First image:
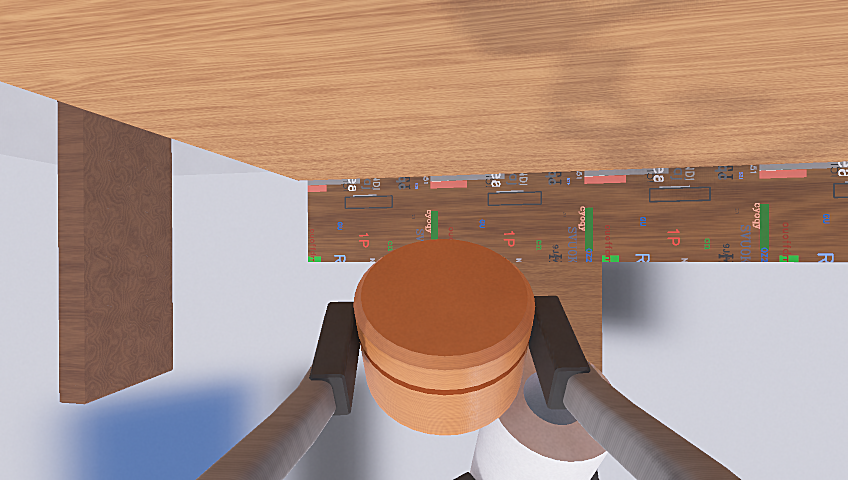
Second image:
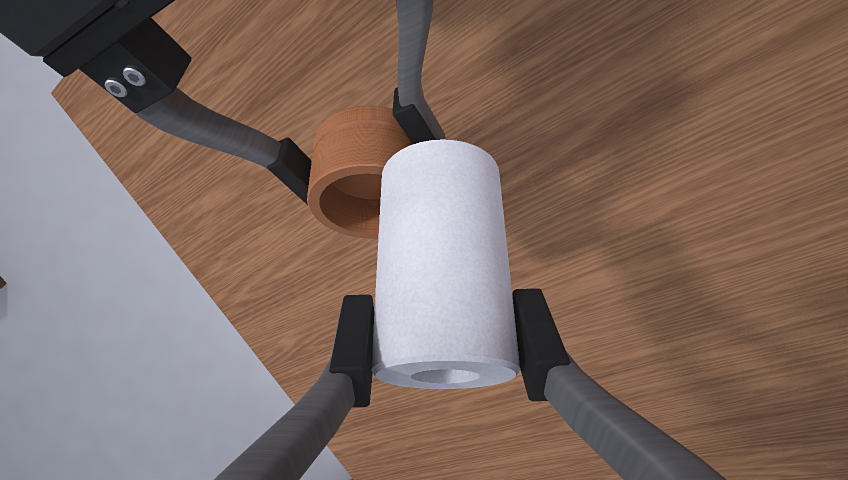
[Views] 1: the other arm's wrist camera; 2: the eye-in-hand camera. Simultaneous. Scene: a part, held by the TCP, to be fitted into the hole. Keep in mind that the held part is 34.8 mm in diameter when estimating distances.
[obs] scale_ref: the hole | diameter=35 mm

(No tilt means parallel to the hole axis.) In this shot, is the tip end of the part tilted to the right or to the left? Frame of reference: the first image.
It's tilted to the right.
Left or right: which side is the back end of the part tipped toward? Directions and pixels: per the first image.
Left
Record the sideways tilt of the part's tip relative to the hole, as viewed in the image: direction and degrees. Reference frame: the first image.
Right, 3°
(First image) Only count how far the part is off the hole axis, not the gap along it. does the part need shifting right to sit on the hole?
no
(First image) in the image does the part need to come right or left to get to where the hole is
left
